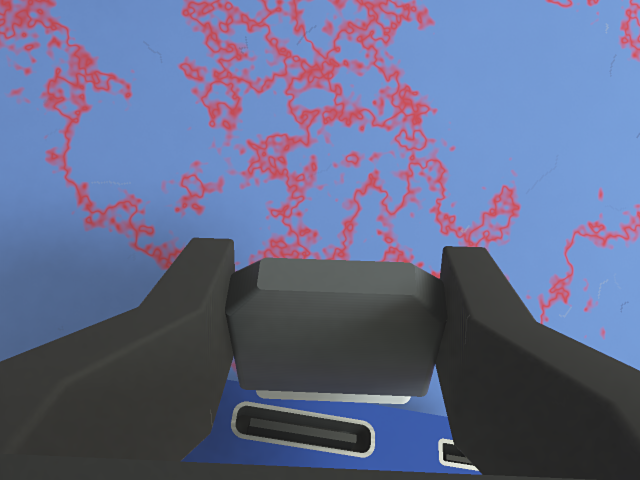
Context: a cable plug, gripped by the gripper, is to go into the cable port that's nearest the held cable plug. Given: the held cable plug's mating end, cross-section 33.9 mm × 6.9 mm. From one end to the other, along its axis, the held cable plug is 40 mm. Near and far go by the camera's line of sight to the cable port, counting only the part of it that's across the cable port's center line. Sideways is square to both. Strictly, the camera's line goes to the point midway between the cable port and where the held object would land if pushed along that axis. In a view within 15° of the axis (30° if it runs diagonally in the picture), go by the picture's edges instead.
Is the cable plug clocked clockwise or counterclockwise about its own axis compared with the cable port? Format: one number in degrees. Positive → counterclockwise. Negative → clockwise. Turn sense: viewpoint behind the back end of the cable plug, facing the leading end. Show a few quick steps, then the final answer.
Across its leading end, its midline runs from (256, 384) to (410, 390)
Matched to the cable port, that would run from (256, 382) to (410, 392)
So it's rolled about 2° counterclockwise
Answer: +2
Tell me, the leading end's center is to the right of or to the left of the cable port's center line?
right
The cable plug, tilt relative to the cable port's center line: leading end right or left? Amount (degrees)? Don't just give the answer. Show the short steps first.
Leading end at (333, 387)
30 mm back along its center line: (335, 308)
If it were straight, that would be at (371, 322)
The difference has a component of 37.8 px left
At about 5.47 px/mm, that's 37.8 / 5.47 = 6.9 mm
Its back end leans asin(6.9 / 30) = 13° that way, so its leading end points right
Answer: 13° right
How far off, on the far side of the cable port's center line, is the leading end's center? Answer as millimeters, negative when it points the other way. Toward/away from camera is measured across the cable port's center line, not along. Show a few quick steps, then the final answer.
Leading end at (333, 387), cable port at (304, 429)
Gap along the axis ≈ 23.6 mm
Pushed straight in, it lands at (311, 425)
Its miss has a component of 7.1 px to the far side
Scale that way ≈ 3.83 px/mm
Offset = 7.1 / 3.83 = 1.9 mm
Answer: +1.9
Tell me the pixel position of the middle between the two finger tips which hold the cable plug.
(336, 298)
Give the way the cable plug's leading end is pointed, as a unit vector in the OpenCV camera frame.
[0.00, 0.66, 0.75]
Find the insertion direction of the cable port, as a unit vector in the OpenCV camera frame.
[-0.22, 0.58, 0.78]
